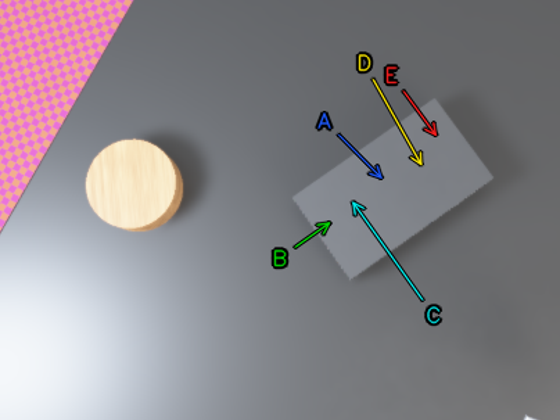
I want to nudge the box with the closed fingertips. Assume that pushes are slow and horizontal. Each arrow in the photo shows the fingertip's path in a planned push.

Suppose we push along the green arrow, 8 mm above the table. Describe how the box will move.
It slides along with almost no turn.
